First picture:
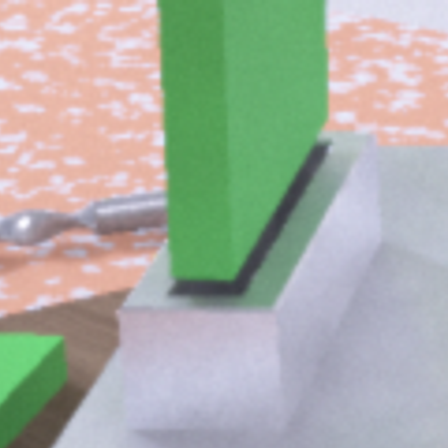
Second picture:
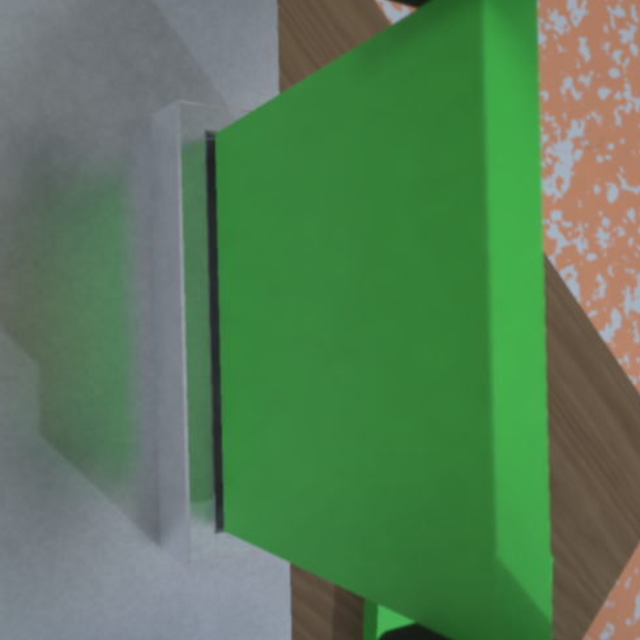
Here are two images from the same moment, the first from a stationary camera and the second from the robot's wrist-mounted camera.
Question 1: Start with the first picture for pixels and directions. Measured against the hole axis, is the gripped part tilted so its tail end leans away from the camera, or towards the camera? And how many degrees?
1.4 degrees towards

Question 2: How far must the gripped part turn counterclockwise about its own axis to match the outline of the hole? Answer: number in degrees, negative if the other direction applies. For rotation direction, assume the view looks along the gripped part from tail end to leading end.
0.5

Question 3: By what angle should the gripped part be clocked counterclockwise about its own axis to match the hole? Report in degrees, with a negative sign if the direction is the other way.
0.5

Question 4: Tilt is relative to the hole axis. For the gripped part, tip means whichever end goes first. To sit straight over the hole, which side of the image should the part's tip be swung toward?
Right

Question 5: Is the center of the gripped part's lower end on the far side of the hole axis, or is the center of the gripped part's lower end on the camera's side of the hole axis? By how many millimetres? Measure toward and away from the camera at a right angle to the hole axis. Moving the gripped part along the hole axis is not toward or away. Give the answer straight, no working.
0.0 mm
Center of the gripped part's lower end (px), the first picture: (254, 194)
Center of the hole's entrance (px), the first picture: (255, 213)
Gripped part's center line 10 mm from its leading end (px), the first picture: (251, 103)
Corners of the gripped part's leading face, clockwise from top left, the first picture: (273, 117), (329, 119), (233, 281), (170, 278)
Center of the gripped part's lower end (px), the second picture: (240, 332)
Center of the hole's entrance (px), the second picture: (234, 332)
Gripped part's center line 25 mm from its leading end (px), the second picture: (310, 327)
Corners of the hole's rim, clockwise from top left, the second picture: (207, 133), (251, 139), (260, 522), (217, 530)
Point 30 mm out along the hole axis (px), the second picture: (327, 331)
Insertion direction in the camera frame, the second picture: [-0.62, 0.00, 0.79]
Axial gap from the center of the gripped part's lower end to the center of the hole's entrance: 2.1 mm
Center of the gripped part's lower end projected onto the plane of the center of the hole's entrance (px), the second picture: (234, 332)
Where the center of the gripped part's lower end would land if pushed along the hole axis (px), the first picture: (255, 213)
